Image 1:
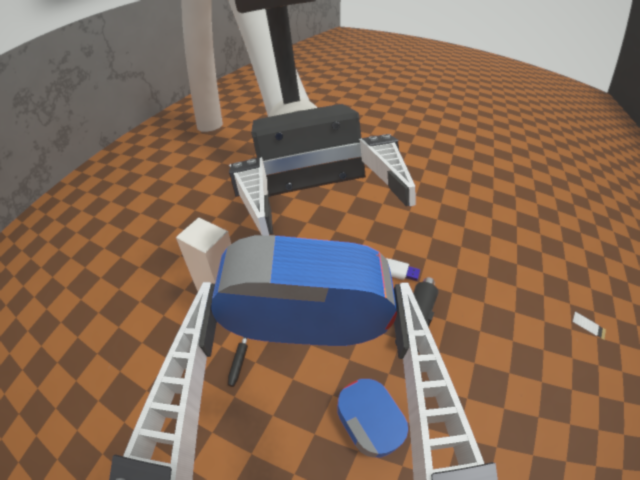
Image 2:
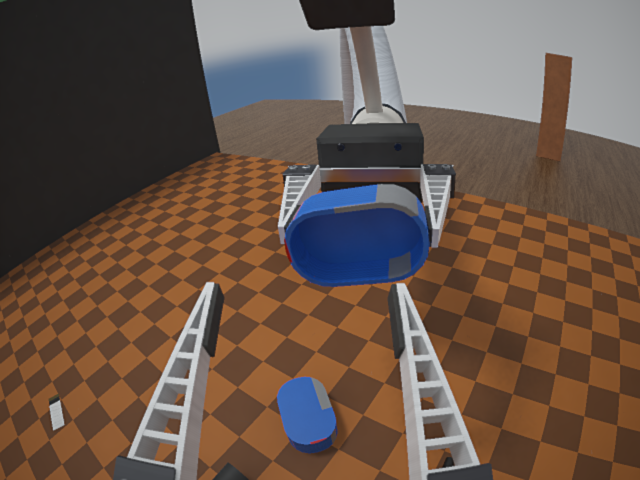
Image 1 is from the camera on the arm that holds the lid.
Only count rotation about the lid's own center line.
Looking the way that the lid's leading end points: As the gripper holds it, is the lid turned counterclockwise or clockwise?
clockwise
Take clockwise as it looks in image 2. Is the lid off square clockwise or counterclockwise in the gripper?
counterclockwise
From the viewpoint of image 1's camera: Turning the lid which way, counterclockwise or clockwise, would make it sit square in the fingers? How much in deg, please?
8° counterclockwise
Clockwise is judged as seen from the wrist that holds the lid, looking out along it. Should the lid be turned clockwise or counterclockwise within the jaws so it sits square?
counterclockwise
